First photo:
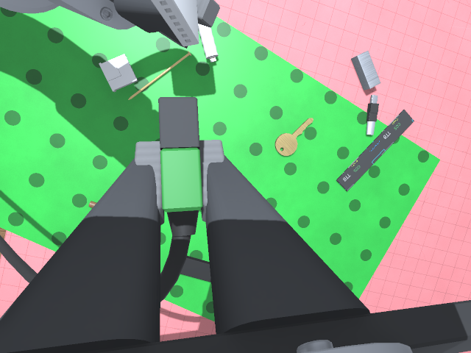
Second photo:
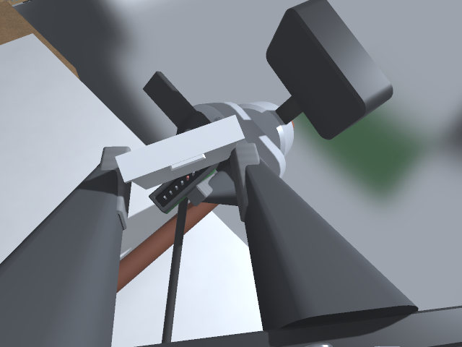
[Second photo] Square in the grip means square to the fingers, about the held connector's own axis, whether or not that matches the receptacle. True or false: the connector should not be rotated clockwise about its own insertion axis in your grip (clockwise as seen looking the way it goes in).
False

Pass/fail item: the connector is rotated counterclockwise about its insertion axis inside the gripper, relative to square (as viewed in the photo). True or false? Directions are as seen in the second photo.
True

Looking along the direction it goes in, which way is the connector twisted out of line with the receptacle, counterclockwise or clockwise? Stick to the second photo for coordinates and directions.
It's twisted 20.7° clockwise out of line.

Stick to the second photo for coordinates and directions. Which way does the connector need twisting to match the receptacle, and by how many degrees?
Counterclockwise, 20.7°
